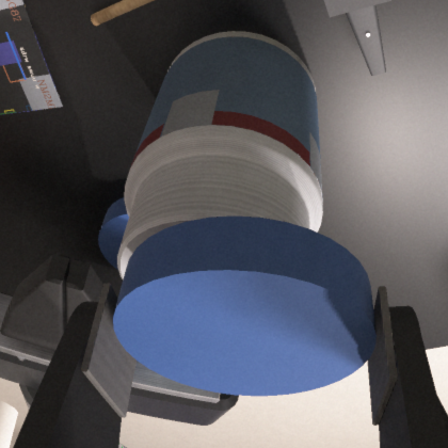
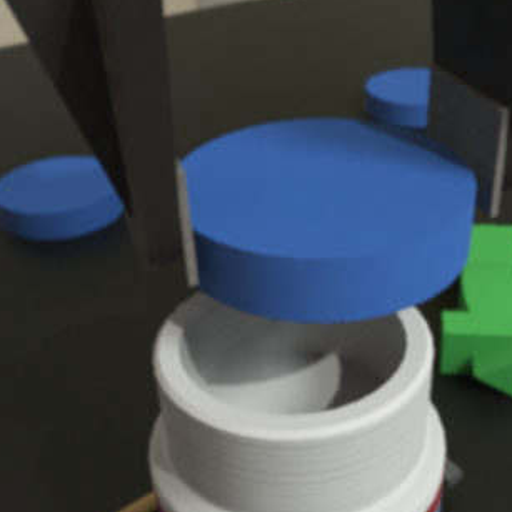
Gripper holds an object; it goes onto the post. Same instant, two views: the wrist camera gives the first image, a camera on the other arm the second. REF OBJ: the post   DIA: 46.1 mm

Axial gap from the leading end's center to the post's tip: 11.0 mm
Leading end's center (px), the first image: [247, 297]
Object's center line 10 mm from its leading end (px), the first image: [243, 340]
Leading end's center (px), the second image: [322, 238]
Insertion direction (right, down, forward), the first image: [0.01, -0.65, 0.76]
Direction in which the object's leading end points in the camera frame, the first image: [0.01, -0.65, 0.76]
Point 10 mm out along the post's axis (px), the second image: [290, 287]
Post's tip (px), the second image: [292, 337]
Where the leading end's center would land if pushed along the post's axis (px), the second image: [322, 291]
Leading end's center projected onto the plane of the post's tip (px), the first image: [250, 255]
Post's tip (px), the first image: [212, 283]
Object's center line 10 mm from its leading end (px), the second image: [321, 185]
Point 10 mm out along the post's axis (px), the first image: [207, 319]

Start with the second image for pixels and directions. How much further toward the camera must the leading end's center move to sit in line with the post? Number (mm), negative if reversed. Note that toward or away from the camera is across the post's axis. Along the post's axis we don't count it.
13.4

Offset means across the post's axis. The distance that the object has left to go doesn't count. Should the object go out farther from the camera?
No

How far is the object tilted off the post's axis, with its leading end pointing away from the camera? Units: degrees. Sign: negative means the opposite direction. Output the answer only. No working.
0

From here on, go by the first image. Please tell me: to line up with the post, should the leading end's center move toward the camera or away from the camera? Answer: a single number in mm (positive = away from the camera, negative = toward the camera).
12.2

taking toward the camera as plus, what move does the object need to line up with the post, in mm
-12.2 mm
